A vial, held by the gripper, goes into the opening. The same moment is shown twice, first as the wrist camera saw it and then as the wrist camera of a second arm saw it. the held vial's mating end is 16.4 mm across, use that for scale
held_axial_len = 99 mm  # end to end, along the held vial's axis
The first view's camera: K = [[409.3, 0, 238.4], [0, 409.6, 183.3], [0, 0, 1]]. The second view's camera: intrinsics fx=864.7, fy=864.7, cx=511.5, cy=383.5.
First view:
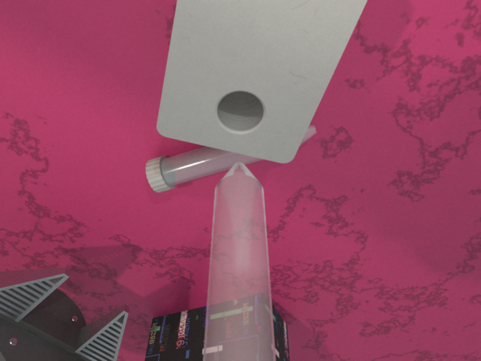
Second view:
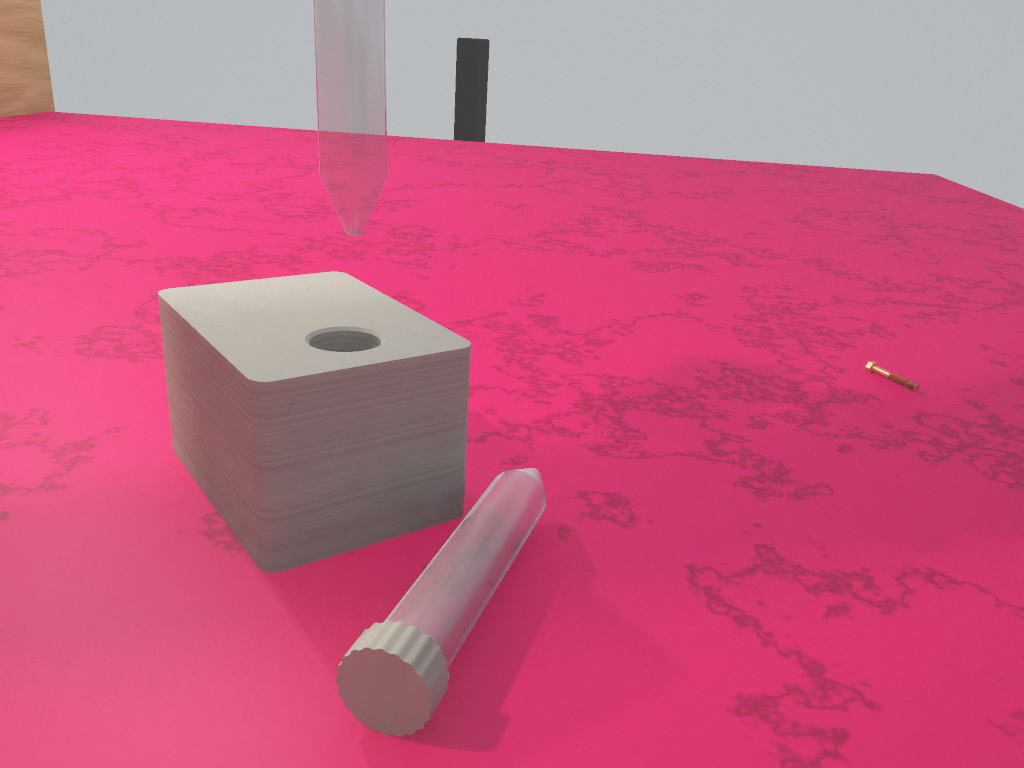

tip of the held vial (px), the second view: x=355, y=234

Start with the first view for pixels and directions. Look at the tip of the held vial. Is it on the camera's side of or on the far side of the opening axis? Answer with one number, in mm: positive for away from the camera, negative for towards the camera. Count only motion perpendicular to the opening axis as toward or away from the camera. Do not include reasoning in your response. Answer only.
4.2

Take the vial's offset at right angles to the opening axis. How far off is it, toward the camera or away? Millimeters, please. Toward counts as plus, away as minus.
-4.2 mm

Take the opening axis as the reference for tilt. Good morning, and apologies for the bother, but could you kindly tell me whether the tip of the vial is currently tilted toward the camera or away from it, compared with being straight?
Away
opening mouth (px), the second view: x=345, y=338
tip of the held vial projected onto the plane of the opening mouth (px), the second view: x=356, y=342
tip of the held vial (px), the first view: x=239, y=166
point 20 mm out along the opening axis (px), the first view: x=239, y=142

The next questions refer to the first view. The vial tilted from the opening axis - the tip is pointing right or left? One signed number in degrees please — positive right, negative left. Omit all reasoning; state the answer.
-1.0

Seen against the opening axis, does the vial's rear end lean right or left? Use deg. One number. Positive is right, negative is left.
1.0
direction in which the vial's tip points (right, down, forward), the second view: [-0.03, 0.94, 0.33]
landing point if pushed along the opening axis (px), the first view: x=240, y=122
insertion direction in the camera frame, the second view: [-0.06, 0.93, 0.37]
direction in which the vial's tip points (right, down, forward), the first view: [0.00, -0.64, 0.77]
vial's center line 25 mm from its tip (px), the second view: x=352, y=130
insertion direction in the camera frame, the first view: [0.02, -0.67, 0.74]
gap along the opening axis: 28.8 mm
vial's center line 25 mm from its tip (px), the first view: x=239, y=215
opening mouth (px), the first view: x=240, y=113
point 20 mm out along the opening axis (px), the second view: x=344, y=265
